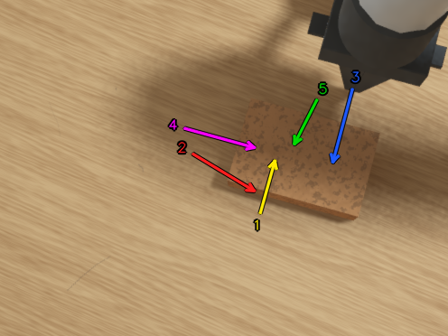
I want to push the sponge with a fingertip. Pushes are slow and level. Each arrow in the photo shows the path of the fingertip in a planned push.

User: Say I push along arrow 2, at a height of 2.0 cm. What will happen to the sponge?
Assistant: It slides, and turns counterclockwise by about 20° (seen from above).
